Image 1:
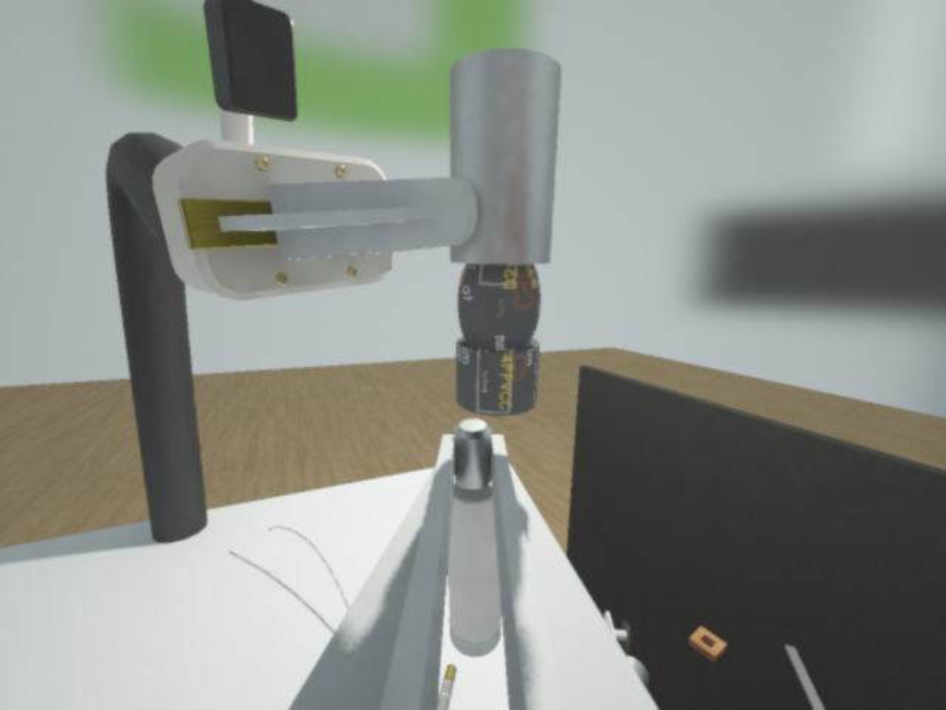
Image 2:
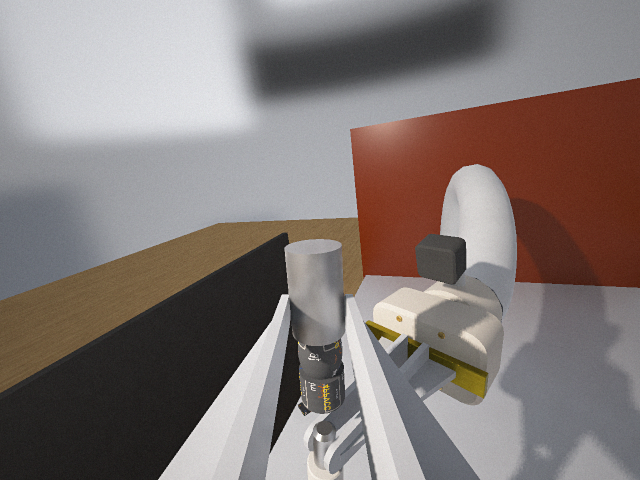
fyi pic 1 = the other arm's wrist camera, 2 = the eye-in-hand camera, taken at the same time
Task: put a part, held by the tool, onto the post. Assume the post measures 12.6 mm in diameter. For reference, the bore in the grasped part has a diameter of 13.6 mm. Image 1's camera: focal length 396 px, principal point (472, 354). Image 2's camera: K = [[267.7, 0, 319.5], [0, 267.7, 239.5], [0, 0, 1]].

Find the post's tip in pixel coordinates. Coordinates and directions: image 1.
(472, 424)
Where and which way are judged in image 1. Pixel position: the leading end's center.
(496, 400)
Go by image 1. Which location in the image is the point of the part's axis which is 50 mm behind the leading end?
(500, 227)
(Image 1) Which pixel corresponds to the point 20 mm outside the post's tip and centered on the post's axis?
(471, 366)
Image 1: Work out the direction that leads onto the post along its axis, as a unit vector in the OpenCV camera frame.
[0.01, 0.96, 0.29]
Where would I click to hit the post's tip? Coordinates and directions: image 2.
(324, 427)
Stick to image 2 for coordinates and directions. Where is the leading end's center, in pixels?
(323, 395)
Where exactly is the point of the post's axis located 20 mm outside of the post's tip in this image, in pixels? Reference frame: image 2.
(323, 396)
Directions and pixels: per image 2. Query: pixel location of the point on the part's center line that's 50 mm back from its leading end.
(317, 313)
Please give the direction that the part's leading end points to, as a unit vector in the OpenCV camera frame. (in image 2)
[0.06, 0.97, 0.23]
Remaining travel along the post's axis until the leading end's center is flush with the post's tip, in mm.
11.4 mm
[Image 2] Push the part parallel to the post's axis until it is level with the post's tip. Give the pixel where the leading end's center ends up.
(323, 412)
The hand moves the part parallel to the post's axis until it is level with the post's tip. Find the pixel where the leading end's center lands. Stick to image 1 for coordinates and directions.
(495, 434)
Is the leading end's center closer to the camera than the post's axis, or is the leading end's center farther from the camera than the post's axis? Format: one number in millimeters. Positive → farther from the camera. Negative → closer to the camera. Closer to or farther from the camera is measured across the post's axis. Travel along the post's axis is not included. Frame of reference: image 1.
-6.3
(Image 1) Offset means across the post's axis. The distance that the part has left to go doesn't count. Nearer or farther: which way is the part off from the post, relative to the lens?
Nearer
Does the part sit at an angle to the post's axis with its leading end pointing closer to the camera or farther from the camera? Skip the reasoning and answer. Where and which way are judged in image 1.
closer
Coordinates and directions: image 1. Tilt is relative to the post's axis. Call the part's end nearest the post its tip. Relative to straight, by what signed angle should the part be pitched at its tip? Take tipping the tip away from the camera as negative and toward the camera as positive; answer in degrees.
-2°
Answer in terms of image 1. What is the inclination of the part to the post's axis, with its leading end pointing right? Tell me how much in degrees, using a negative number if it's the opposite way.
-1
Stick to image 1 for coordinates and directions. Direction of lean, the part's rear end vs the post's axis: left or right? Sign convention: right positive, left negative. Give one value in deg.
1
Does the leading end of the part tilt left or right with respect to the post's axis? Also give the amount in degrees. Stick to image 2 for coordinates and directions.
right, 2 degrees
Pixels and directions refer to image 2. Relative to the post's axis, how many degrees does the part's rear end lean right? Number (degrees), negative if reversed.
-2
